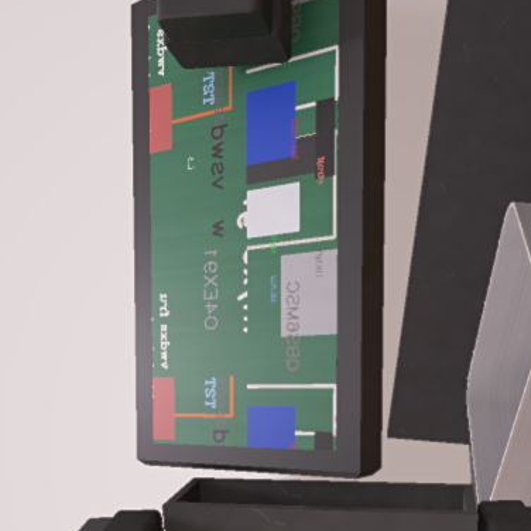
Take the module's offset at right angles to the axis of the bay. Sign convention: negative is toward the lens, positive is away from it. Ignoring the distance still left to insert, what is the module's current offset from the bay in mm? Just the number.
3.5
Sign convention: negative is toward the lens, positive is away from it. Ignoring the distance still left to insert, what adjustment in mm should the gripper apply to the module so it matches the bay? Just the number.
-3.5
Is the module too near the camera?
No
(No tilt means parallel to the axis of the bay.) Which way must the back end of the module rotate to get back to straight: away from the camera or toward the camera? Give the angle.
Toward the camera, 12°
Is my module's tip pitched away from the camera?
No.
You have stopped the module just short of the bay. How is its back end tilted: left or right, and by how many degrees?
Right, 3°
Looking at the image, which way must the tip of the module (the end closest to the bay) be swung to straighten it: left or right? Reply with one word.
right
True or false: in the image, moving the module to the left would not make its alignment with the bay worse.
False
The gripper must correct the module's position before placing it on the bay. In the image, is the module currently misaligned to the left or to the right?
To the left
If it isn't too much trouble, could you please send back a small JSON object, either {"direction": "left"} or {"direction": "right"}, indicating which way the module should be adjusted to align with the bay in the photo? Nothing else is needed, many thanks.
{"direction": "right"}
